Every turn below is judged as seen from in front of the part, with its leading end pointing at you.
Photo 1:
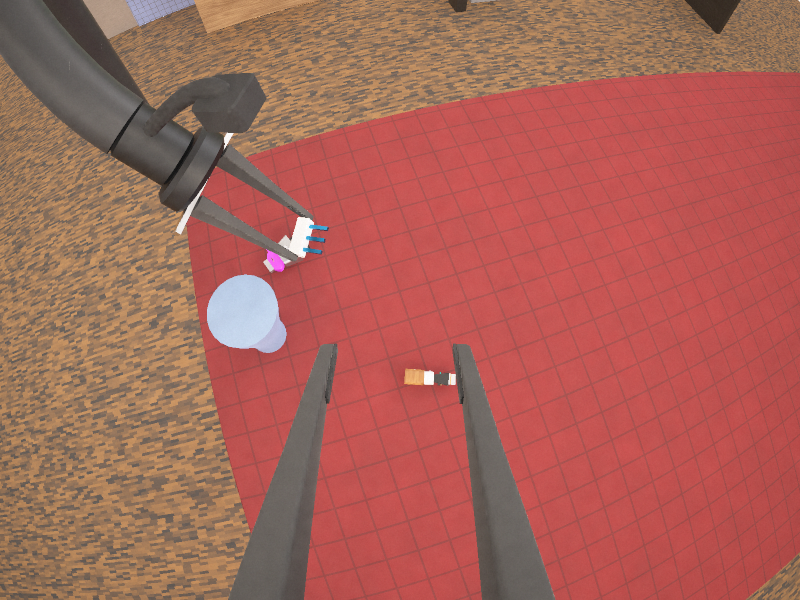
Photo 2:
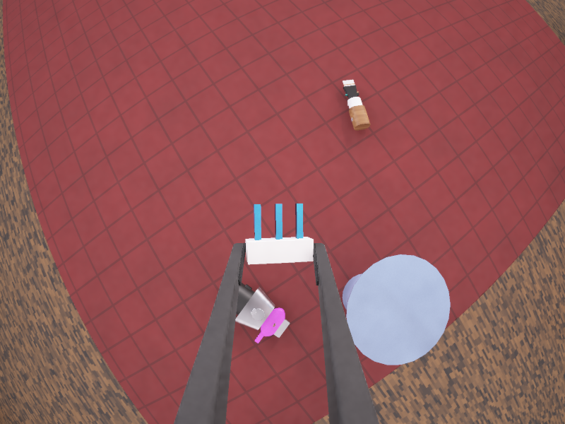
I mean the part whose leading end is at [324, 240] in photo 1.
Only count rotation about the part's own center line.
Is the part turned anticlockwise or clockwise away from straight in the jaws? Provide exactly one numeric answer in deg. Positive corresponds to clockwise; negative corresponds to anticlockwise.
-10.8

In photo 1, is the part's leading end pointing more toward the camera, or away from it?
Toward
